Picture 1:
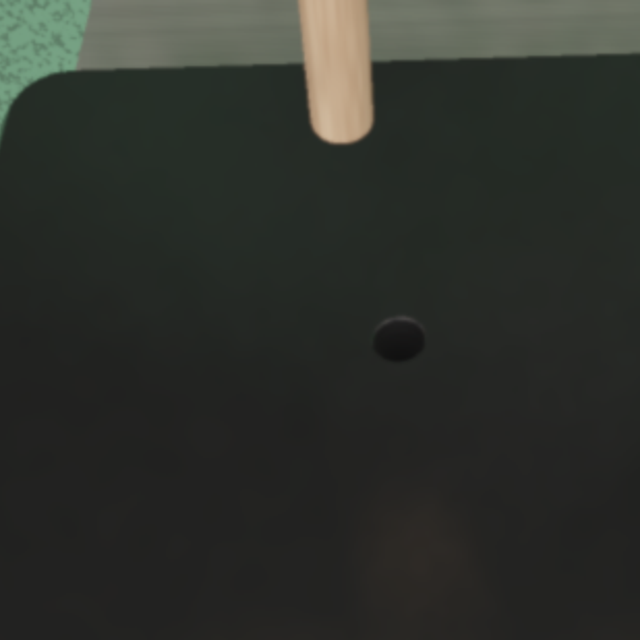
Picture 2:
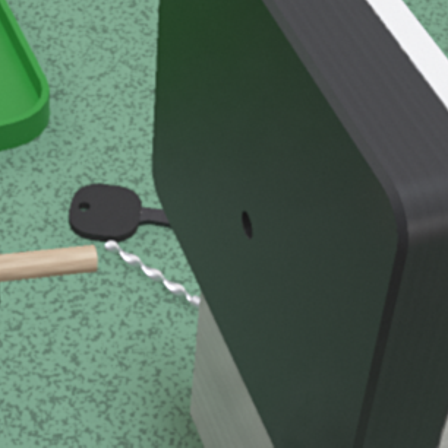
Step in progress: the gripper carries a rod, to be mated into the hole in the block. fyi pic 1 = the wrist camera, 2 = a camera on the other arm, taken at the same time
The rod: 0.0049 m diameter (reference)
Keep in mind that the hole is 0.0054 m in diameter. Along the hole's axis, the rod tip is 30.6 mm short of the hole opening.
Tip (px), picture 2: (94, 258)
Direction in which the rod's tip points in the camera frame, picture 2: [0.98, -0.08, 0.20]
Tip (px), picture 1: (342, 118)
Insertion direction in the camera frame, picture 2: [0.96, -0.18, 0.21]
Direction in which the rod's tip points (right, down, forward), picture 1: [0.02, 0.35, 0.94]
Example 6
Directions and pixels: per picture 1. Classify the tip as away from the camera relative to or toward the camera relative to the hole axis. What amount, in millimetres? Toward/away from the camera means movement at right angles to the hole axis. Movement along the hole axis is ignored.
Toward, 1.5 mm
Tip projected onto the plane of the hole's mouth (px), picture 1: (380, 354)
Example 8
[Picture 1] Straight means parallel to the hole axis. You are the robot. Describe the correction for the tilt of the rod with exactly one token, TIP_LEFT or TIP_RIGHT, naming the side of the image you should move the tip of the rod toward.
TIP_RIGHT
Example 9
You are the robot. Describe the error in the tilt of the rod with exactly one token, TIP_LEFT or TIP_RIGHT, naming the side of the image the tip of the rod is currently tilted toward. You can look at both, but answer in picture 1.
TIP_LEFT
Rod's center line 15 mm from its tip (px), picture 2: (13, 267)
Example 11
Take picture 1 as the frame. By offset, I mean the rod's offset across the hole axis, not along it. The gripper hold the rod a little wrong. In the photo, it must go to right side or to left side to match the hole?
Right side
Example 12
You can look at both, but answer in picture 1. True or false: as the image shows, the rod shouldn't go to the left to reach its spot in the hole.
True
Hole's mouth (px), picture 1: (398, 339)
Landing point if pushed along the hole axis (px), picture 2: (251, 224)
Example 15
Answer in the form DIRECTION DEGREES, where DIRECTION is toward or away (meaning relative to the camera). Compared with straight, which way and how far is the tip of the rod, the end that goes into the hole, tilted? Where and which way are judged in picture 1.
away 5
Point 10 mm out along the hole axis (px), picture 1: (389, 273)
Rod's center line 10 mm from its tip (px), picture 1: (334, 16)
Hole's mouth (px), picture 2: (246, 224)
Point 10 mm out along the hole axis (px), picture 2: (197, 235)
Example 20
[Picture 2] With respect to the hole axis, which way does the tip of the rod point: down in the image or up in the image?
Down
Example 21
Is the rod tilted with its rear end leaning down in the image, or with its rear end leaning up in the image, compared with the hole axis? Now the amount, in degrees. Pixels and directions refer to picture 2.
Up, 6°
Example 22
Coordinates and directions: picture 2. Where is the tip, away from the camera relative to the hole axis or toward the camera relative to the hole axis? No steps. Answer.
Toward
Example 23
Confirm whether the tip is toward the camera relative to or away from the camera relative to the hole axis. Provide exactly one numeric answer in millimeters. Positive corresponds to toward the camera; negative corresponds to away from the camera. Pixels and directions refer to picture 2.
2.6
